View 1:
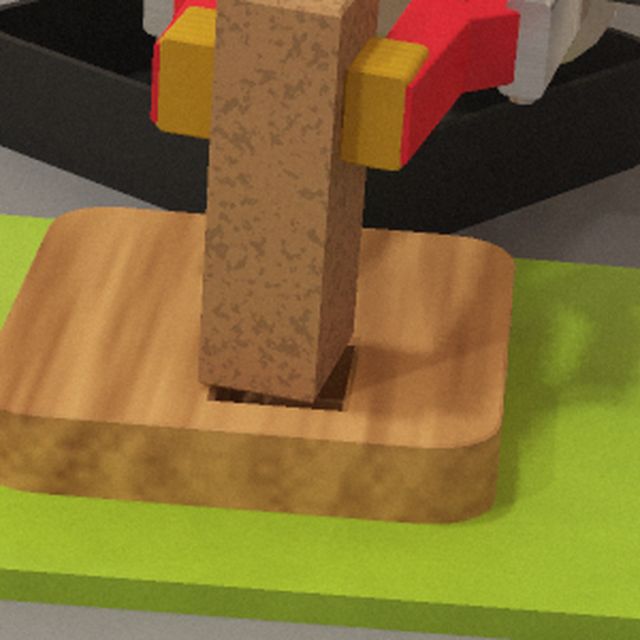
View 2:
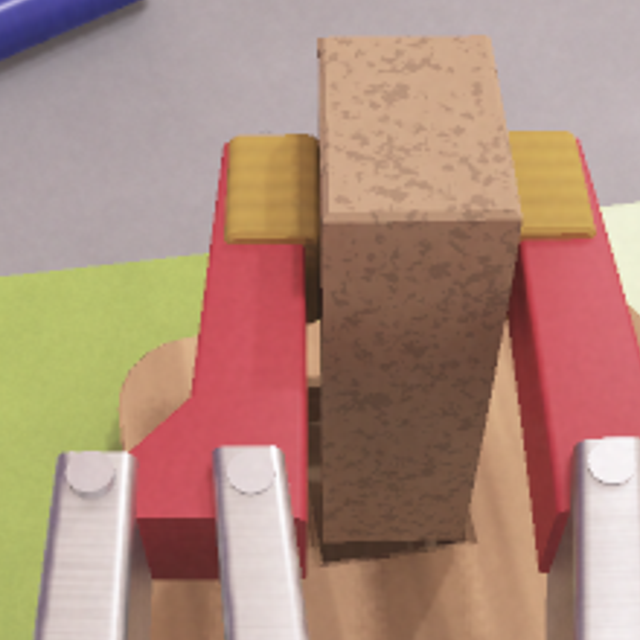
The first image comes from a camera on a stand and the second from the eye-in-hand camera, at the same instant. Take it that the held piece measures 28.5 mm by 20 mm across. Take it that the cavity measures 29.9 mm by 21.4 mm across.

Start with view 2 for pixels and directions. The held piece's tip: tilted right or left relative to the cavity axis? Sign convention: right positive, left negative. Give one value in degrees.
2

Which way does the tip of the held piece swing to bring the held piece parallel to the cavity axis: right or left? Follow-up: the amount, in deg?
left, 2°

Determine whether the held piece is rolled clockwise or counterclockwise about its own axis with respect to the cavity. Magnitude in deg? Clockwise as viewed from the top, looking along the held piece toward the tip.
clockwise, 9°

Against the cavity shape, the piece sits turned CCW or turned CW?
CW

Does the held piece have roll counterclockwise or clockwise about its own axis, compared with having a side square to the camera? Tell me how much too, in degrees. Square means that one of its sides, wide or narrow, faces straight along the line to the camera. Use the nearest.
counterclockwise, 6°

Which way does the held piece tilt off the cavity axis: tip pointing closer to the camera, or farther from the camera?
closer

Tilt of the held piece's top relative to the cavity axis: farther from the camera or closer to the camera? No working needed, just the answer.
farther

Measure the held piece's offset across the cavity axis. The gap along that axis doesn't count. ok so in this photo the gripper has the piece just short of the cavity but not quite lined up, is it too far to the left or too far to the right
too far to the right

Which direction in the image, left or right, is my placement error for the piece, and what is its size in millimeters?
Right, 1.8 mm

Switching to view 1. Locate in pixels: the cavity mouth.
(286, 368)

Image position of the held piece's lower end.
(277, 361)

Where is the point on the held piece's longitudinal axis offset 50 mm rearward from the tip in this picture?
(294, 86)

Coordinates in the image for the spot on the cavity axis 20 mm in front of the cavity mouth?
(290, 259)

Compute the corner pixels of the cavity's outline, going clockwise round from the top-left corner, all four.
(233, 329), (355, 339), (341, 408), (213, 398)

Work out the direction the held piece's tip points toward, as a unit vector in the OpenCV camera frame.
[-0.12, 0.86, 0.50]

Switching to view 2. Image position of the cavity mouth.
(376, 459)

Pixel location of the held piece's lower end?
(388, 458)

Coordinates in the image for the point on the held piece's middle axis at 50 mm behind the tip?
(405, 235)

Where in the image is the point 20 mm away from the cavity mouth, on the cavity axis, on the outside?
(386, 388)

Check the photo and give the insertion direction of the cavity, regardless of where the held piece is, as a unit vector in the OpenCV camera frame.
[0.01, 0.65, 0.76]

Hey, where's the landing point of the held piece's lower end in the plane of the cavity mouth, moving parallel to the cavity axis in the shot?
(388, 461)

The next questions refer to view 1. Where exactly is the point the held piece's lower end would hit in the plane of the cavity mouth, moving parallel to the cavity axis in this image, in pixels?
(276, 366)

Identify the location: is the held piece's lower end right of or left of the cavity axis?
left
